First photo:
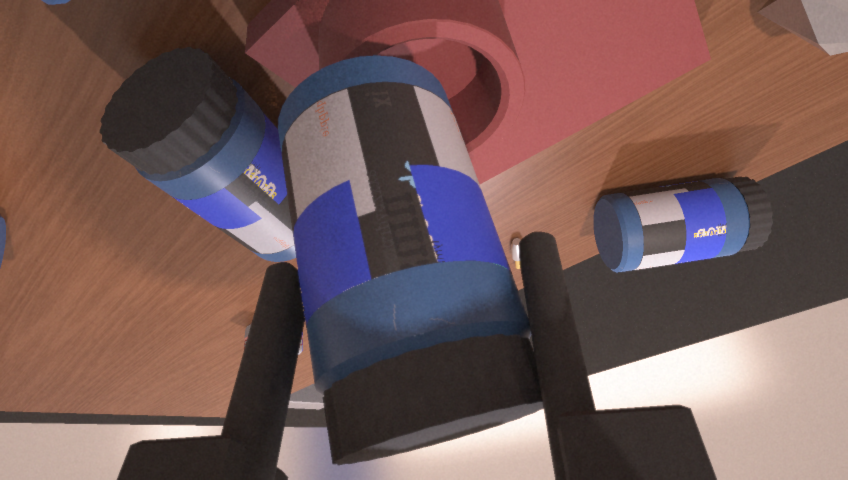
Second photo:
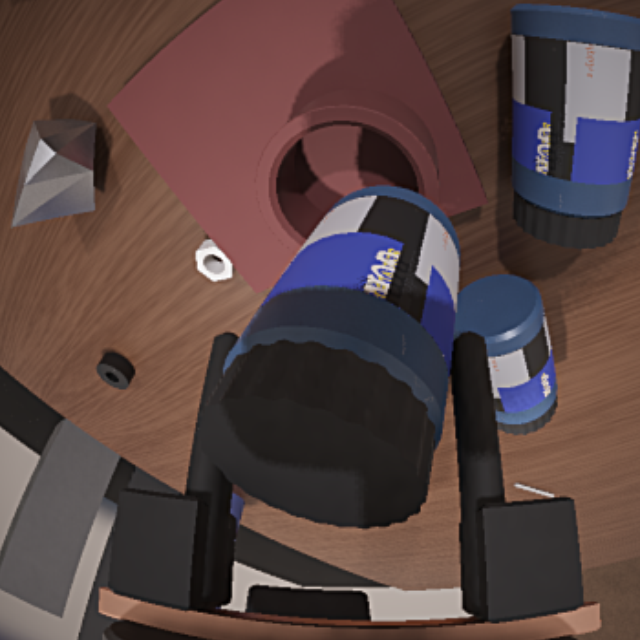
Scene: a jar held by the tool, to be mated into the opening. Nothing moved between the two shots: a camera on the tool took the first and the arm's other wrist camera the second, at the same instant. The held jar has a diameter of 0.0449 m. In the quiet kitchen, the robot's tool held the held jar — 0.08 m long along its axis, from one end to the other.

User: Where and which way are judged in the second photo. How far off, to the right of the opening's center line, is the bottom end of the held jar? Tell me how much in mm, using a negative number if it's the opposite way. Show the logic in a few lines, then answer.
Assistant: Leading end at (389, 250), opening at (344, 196)
Gap along the axis ≈ 10.8 mm
Pushed straight in, it lands at (391, 233)
Its miss has a component of 54.6 px to the right
Scale that way ≈ 3.04 px/mm
Offset = 54.6 / 3.04 = 18.0 mm
Final answer: 18.0
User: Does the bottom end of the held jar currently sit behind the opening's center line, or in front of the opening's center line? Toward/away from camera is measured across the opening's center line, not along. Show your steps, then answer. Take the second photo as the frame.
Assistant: The second photo: leading end at (389, 250), opening at (344, 196)
The first photo: leading end at (364, 119), opening at (424, 112)
Let g be the gap along the axis, d the offset away from the second photo's camera, and s the offset to the right in the second photo
s ≈ 17.9 mm
In the second photo it looks 10.9 mm out along the axis: 0.46 g + 0.88 d - 0.13 s = 10.9
In the first photo it looks -1.1 mm out along the axis: 0.71 g - 0.69 d - 0.12 s = -1.1
Solving: g = 10.7 mm, d = 9.5 mm
Final answer: Behind
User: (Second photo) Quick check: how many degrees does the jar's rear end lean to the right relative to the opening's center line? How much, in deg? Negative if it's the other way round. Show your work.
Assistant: Leading end at (389, 250)
50 mm back along its center line: (348, 358)
If it were straight, that would be at (371, 371)
The difference has a component of 26.2 px to the left
At about 4.46 px/mm, that's 26.2 / 4.46 = 5.9 mm
Its rear end leans asin(5.9 / 50) = 7° that way, so its leading end points to the right
Final answer: -7
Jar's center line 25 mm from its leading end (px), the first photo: (384, 196)
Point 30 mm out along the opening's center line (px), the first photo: (439, 193)
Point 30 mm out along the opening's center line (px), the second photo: (326, 245)
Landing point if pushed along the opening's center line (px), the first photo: (362, 91)
